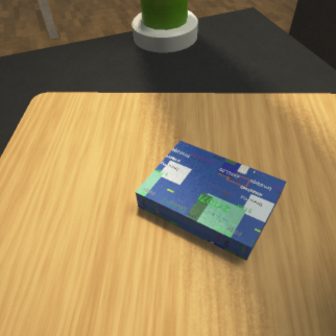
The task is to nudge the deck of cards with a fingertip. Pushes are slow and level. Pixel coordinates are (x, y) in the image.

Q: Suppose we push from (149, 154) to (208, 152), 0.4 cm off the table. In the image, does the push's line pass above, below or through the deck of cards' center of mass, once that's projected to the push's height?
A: Above it

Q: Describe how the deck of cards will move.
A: It slides, and turns clockwise by about 30° (seen from above).
